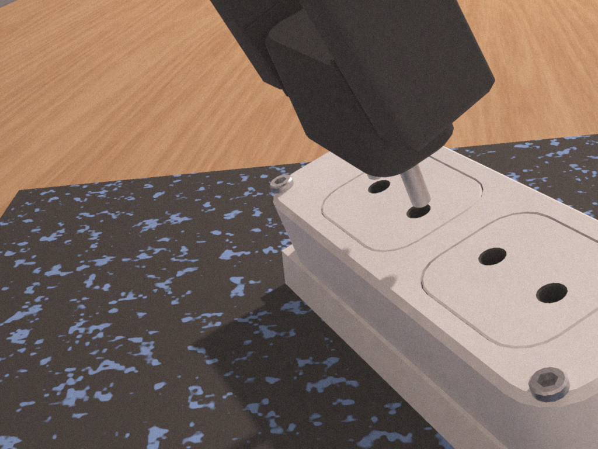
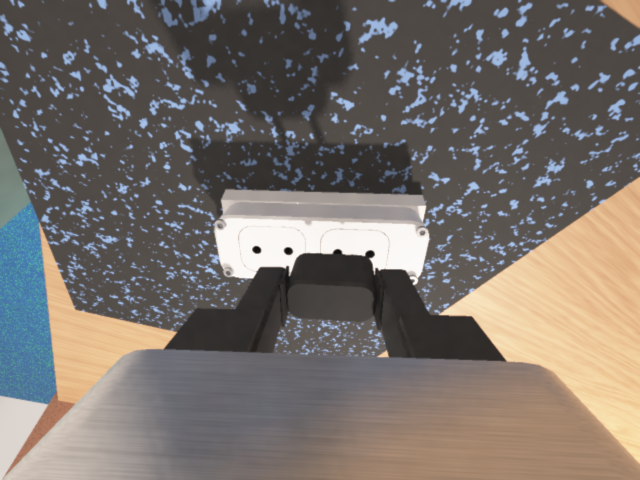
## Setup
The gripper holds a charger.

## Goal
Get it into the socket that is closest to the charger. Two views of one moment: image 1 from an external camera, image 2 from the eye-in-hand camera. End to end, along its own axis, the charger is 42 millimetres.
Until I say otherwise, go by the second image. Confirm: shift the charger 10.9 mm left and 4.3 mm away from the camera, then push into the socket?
Not yet. That move goes the wrong way. Tilt the charger's tail end 2.1° right and 2.4° away from the camera, pivoting on its tip. Shift the charger 10.9 mm right and 4.3 mm away from the camera. Then guide it straight in.

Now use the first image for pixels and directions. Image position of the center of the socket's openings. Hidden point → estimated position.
x=398, y=198

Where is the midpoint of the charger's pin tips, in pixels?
x=398, y=188

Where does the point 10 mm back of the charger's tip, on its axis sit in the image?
x=384, y=153

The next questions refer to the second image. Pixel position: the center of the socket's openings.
x=353, y=253

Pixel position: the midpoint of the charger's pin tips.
x=334, y=256

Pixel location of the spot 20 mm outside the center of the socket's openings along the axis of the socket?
x=355, y=273

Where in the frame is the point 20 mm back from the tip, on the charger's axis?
x=332, y=275

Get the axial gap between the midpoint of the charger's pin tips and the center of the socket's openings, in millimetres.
9.1 mm

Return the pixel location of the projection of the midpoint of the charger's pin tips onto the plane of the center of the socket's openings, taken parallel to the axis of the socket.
x=334, y=247

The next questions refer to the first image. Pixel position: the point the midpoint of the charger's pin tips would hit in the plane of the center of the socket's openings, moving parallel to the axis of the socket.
x=410, y=220
